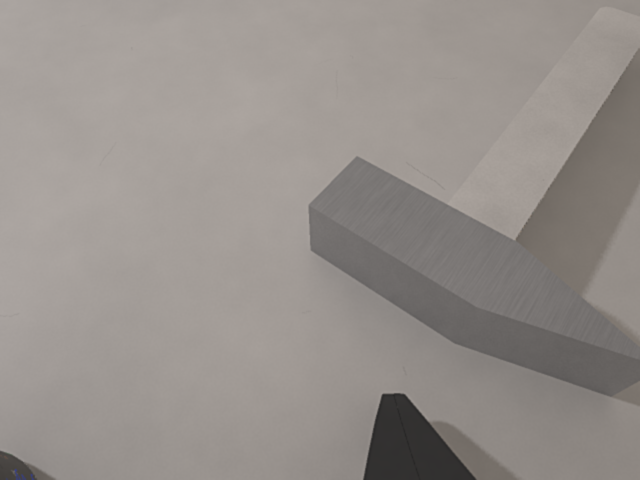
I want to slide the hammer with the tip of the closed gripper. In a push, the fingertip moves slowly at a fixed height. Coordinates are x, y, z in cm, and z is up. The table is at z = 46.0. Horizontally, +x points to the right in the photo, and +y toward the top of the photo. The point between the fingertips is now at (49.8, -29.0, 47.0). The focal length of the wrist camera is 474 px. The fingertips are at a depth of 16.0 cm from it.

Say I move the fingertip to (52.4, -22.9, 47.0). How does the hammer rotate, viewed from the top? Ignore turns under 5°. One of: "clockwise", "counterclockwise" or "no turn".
no turn
